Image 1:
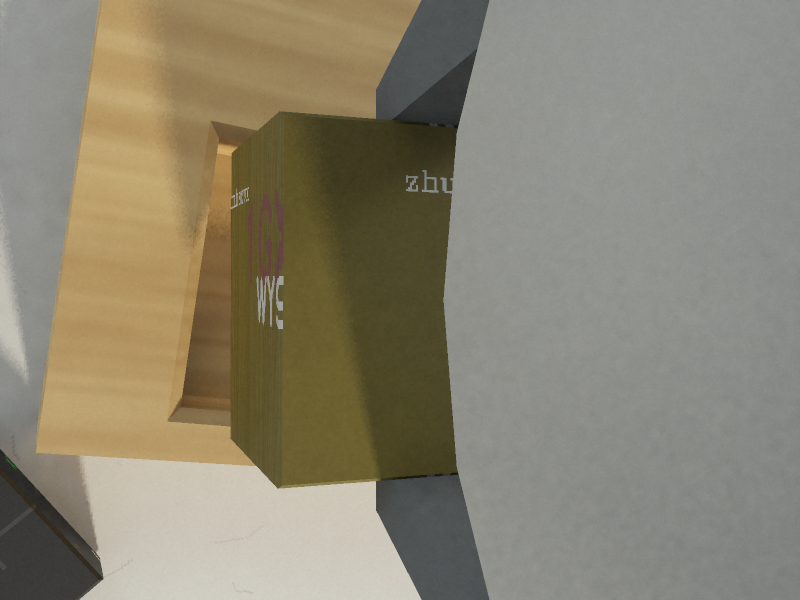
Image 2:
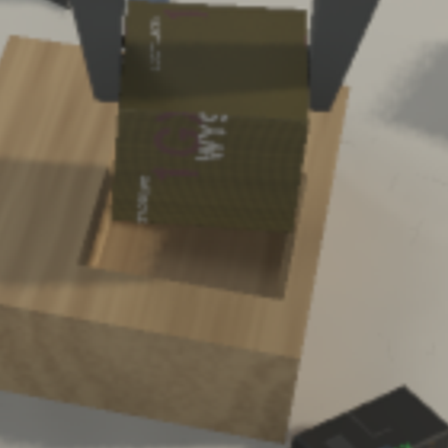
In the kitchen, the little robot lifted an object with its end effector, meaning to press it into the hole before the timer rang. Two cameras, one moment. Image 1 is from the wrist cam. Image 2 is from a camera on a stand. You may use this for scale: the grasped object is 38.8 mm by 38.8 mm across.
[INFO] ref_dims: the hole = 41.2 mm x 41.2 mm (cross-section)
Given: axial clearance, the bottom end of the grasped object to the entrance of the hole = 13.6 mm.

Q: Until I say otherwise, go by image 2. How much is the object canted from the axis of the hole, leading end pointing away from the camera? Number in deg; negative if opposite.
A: 2.2
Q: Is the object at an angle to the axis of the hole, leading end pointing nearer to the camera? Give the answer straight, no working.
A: no
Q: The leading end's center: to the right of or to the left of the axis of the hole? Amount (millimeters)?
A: 0 mm
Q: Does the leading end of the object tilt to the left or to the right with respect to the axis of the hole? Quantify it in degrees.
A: 0.9° right
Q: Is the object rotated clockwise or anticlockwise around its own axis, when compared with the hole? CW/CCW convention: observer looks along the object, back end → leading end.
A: anticlockwise
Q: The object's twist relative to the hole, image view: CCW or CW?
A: CCW
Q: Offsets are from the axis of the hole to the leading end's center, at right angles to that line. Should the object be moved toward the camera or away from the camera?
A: toward the camera
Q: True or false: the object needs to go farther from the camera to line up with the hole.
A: False
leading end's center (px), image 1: (365, 296)
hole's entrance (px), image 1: (332, 291)
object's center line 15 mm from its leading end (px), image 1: (402, 298)
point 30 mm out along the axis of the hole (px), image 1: (405, 298)
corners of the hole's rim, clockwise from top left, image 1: (221, 136), (464, 187), (431, 430), (182, 409)
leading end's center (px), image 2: (202, 169)
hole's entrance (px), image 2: (195, 218)
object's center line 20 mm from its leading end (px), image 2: (210, 98)
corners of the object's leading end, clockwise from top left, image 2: (118, 109), (291, 119), (292, 234), (109, 221)
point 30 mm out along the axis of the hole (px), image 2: (208, 111)
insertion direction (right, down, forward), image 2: [0.02, 0.75, 0.67]
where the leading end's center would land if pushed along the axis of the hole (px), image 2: (196, 216)
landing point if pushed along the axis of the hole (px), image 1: (336, 293)
